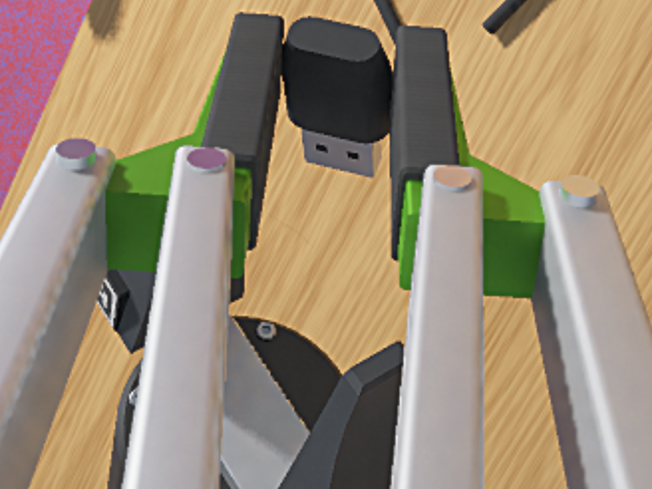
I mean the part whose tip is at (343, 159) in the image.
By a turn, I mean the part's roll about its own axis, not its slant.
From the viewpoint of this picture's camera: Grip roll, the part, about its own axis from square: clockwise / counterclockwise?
clockwise
